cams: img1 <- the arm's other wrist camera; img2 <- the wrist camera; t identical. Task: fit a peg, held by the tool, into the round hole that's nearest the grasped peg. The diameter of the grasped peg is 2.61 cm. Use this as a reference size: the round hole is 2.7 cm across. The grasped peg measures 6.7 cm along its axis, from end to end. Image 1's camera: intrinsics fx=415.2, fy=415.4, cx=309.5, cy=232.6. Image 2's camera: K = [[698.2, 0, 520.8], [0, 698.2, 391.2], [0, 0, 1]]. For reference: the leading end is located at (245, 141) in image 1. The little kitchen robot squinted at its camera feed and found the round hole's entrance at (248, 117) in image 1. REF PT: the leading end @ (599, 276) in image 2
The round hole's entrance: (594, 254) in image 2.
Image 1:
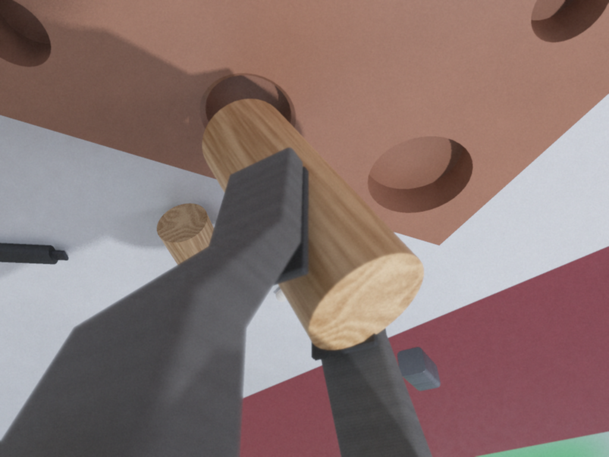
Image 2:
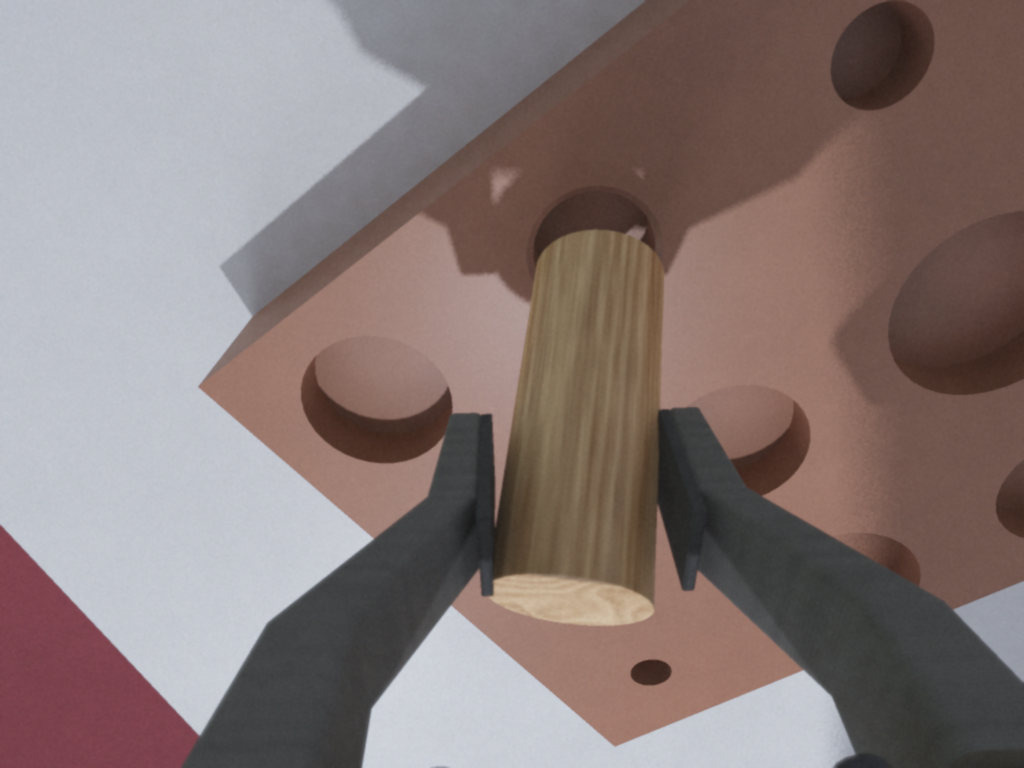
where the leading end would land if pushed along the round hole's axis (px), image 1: (248, 117)
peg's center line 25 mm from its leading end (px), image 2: (589, 377)

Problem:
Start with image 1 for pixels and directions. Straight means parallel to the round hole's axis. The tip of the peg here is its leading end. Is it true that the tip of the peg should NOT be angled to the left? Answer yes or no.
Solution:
yes

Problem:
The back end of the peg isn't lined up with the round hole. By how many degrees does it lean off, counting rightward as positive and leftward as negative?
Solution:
+24°
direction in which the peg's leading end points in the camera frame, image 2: [0.13, -0.84, 0.52]
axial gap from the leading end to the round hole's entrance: 12.0 mm
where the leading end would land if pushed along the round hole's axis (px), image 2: (594, 255)
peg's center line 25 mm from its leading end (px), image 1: (280, 187)
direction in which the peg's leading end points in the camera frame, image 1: [-0.46, -0.61, 0.64]

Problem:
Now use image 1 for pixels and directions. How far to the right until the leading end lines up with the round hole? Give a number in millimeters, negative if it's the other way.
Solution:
-0.1

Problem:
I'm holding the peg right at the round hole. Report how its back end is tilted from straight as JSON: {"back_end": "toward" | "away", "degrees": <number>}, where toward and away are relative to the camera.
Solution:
{"back_end": "toward", "degrees": 13}

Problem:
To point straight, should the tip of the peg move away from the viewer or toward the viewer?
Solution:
toward
